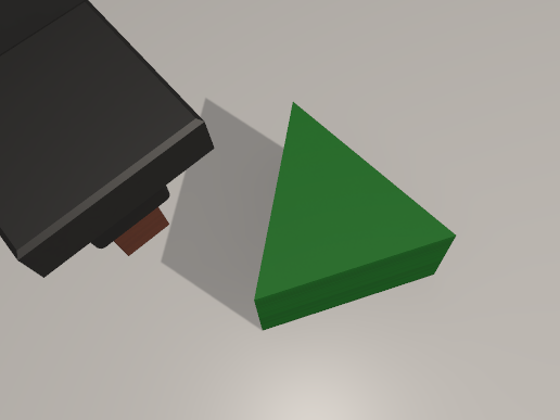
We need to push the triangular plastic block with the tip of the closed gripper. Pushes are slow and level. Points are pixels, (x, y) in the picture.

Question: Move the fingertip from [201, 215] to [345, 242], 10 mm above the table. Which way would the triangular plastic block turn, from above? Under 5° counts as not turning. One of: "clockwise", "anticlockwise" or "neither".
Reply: neither
